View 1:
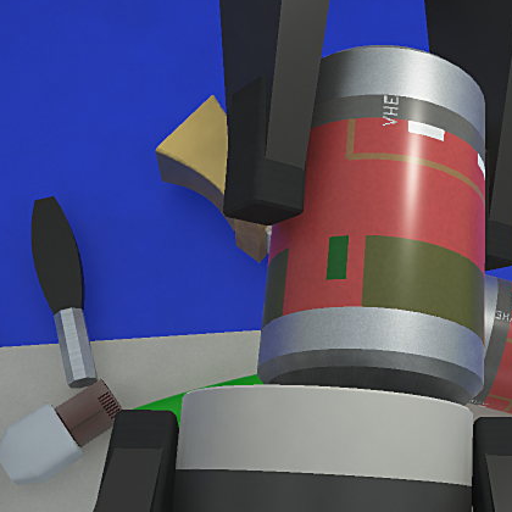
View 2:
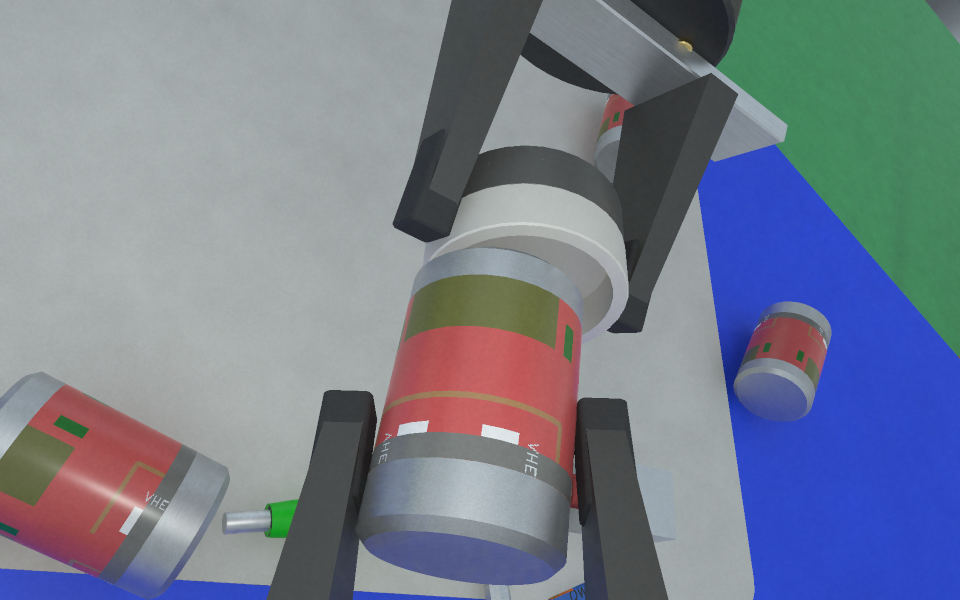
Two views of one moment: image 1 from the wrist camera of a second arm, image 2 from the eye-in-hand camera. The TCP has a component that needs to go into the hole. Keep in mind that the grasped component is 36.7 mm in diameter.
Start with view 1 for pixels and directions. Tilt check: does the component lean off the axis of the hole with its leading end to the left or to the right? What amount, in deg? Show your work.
Leading end at (368, 394)
50 mm back along its center line: (383, 127)
If it were straight, that would be at (381, 111)
The difference has a component of 3.2 px to the right
At about 5.57 px/mm, that's 3.2 / 5.57 = 0.6 mm
Its tail end leans asin(0.6 / 50) = 1° that way, so its leading end points to the left
Final answer: 1° left
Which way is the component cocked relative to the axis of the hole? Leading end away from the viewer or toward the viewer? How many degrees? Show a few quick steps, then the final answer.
Leading end at (368, 394)
50 mm back along its center line: (383, 127)
If it were straight, that would be at (381, 111)
The difference has a component of 14.0 px away from the viewer
At about 2.49 px/mm, that's 14.0 / 2.49 = 5.6 mm
Its tail end leans asin(5.6 / 50) = 6° that way, so its leading end points toward the viewer
Final answer: 6° toward
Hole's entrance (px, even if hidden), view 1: (328, 405)
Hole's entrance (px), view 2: (522, 297)
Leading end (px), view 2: (498, 293)
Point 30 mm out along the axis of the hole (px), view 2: (519, 417)
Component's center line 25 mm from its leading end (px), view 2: (482, 398)
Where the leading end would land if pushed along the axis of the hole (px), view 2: (498, 285)
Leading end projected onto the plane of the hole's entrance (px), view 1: (368, 408)
